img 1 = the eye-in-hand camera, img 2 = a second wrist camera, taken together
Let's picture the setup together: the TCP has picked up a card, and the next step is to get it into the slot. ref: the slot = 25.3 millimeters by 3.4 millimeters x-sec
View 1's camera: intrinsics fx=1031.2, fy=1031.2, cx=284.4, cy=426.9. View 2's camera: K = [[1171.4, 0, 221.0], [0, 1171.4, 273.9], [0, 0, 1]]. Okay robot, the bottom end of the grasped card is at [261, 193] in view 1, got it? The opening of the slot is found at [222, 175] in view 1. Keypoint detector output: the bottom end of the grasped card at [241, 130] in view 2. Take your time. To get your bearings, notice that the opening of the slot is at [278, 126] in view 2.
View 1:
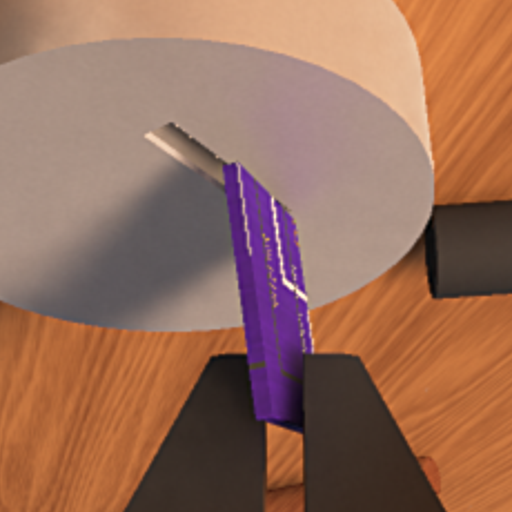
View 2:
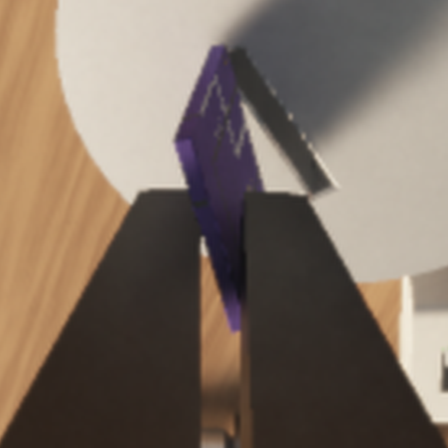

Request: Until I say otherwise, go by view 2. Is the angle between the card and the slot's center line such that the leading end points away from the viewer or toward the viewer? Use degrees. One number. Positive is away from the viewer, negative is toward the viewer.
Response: +11
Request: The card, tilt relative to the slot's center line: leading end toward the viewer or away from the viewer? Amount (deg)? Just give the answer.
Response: 11° away
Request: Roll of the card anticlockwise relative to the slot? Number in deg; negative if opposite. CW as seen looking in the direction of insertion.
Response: -16
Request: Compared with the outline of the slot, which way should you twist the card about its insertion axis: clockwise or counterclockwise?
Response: Twist it counterclockwise.
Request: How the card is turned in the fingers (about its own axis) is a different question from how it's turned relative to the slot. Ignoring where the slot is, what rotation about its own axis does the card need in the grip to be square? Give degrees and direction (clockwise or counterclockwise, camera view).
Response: 18° clockwise
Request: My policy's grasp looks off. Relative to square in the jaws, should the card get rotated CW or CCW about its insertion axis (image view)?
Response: CW
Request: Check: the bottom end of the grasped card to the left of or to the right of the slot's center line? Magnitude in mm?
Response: 5.0 mm left
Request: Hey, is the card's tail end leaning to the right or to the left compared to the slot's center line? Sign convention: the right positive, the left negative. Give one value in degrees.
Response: -4
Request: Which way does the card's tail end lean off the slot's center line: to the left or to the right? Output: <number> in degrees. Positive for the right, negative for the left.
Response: -4
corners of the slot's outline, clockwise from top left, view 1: [150, 136], [171, 125], [286, 210], [267, 219]
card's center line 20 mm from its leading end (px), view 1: [281, 338]
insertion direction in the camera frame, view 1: [-0.05, -0.94, 0.34]
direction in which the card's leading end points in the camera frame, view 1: [-0.13, -0.98, 0.15]
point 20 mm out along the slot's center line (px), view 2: [278, 216]
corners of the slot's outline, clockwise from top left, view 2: [218, 60], [241, 48], [334, 187], [313, 197]
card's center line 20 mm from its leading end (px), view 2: [224, 193]
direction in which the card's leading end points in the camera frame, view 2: [0.11, -0.48, 0.87]
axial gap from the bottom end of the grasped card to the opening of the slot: 2.6 mm
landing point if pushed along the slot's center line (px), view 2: [241, 119]
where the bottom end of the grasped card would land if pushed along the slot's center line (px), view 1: [260, 177]
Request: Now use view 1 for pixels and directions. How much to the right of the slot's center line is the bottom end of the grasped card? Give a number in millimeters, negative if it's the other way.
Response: +5.1
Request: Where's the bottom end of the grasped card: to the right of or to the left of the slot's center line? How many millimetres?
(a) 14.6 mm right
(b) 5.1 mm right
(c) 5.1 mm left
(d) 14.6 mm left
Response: b
